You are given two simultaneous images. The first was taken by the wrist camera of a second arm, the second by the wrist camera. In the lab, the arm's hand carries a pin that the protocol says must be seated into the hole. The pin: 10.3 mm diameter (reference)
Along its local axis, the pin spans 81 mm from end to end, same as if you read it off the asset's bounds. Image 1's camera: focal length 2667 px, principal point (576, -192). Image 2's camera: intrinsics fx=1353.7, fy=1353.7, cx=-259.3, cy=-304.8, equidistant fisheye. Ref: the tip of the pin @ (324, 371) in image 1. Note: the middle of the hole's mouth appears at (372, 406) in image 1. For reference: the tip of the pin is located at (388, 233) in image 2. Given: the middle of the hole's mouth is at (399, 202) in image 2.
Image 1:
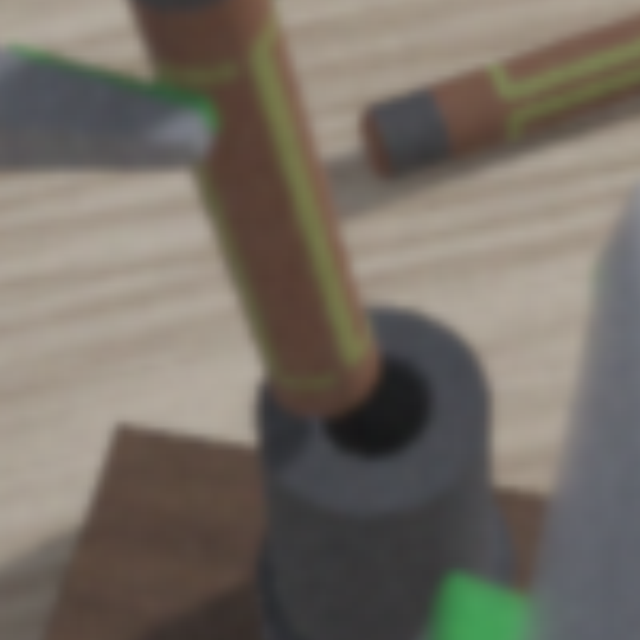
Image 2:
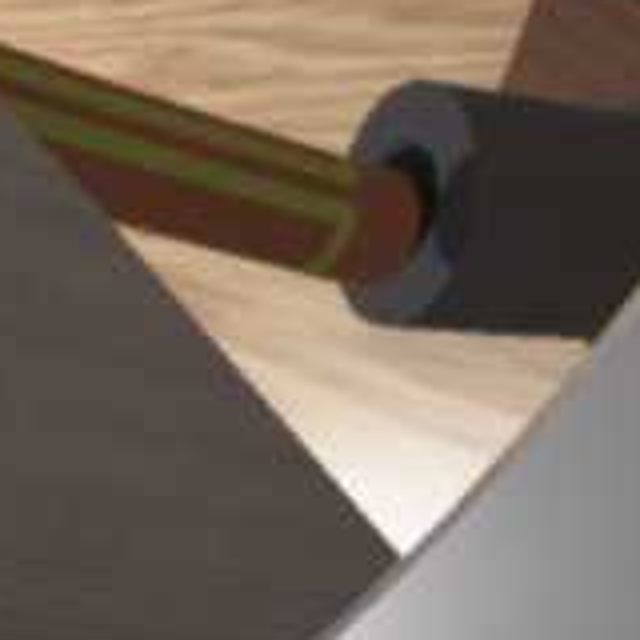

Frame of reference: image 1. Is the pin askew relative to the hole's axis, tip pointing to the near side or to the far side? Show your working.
If it were straight, the pin would be seen about 32° from end-on
It's seen about 26° from end-on
Its back end leans 32 - 26 = 6° to the near side, so its tip points to the far side
=> Far side
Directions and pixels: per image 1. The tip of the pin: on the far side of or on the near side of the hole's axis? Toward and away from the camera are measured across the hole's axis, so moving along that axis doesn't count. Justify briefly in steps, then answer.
Image 1: tip at (324, 371), hole at (372, 406)
Image 2: tip at (388, 233), hole at (399, 202)
Let g be the gap along the axis, d the offset away from image 1's camera, and s the offset to the right in image 1
s ≈ -4.2 mm
In image 1 it looks 3.6 mm out along the axis: 0.52 g + 0.86 d + 0.01 s = 3.6
In image 2 it looks 0.4 mm out along the axis: 0.82 g + 0.05 d + 0.56 s = 0.4
Solving: g = 3.2 mm, d = 2.3 mm
=> Far side
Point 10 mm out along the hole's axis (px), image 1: (368, 347)
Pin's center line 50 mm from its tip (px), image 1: (235, 101)
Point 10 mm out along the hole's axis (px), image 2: (305, 189)
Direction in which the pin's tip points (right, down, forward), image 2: [0.92, 0.37, 0.11]
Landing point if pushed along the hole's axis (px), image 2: (418, 236)
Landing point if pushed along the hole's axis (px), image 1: (325, 389)
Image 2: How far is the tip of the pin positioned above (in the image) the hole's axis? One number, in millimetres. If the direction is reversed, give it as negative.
-2.8
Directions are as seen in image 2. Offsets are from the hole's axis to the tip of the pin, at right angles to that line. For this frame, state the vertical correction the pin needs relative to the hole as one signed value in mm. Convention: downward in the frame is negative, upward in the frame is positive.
+2.8 mm
